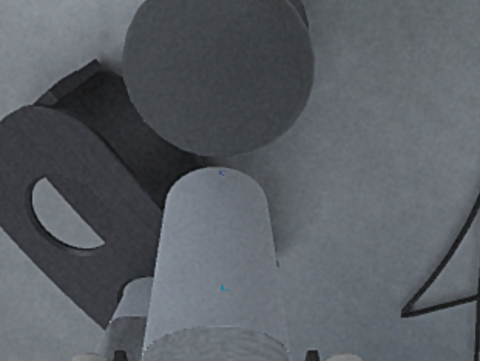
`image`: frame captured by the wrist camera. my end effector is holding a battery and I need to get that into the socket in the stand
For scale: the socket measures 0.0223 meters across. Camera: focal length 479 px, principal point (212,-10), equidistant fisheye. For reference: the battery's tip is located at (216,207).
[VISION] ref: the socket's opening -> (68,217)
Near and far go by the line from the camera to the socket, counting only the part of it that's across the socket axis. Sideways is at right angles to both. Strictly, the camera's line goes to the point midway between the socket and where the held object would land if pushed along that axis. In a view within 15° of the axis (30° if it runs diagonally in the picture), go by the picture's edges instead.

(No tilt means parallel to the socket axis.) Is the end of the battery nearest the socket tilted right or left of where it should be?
left

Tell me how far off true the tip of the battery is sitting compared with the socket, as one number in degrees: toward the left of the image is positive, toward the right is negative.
10°

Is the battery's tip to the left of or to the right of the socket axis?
Right

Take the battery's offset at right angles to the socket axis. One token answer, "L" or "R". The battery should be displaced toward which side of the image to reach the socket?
L

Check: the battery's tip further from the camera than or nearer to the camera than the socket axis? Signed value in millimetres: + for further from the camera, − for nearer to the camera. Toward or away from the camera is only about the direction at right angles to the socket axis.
-26.8
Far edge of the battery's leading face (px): (194,240)
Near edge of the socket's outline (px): (82,186)
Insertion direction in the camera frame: [0.18, -0.15, 0.97]
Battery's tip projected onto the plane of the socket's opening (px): (218,200)
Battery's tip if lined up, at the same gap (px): (63,223)
